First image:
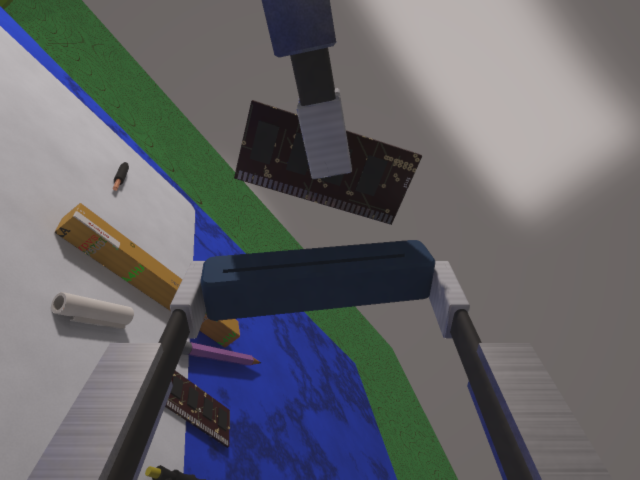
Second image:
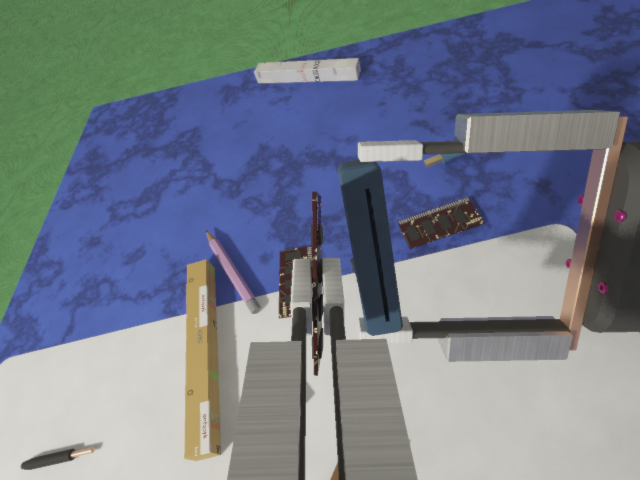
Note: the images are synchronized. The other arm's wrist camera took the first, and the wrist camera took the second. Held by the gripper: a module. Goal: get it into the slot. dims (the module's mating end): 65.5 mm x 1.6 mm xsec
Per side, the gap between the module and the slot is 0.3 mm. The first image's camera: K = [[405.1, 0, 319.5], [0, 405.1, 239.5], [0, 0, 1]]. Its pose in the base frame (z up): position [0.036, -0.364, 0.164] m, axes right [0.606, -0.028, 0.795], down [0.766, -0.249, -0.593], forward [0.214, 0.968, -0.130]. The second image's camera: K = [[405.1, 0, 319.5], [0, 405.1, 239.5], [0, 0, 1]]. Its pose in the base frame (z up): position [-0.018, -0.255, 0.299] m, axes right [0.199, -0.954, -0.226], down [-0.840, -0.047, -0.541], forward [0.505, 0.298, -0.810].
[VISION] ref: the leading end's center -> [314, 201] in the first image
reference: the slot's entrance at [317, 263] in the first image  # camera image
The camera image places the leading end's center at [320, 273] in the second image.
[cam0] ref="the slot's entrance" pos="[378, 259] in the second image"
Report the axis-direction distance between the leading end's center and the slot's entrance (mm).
11.6

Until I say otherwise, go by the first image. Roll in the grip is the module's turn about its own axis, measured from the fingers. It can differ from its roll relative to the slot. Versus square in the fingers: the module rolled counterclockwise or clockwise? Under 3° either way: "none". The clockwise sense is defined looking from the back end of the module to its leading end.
none

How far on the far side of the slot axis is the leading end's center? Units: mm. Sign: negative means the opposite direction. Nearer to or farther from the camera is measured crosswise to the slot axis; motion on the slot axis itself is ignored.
26.3

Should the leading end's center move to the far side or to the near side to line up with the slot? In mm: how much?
26.3 mm to the near side

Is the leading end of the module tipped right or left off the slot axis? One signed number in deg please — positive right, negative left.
-17.5

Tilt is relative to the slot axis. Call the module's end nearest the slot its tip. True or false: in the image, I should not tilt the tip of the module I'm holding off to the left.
True

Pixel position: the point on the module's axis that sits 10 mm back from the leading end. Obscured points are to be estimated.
[322, 179]

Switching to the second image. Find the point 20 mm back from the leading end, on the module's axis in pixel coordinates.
[316, 280]

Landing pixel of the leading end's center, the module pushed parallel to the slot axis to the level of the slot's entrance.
[320, 262]

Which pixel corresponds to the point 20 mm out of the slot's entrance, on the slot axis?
[384, 278]

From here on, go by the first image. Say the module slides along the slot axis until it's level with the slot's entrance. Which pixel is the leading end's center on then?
[315, 227]

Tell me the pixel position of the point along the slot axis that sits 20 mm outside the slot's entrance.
[316, 213]

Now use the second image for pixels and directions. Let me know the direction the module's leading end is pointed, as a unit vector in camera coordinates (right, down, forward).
[0.06, -0.05, 1.00]

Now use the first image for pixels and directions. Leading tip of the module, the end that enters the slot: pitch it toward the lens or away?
Away

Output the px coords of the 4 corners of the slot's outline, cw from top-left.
[225, 269], [402, 253], [404, 256], [224, 273]

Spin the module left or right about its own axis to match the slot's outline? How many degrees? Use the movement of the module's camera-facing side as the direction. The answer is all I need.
9.8° right

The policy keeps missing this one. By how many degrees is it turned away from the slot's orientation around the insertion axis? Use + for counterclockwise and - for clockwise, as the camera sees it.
-9.8°
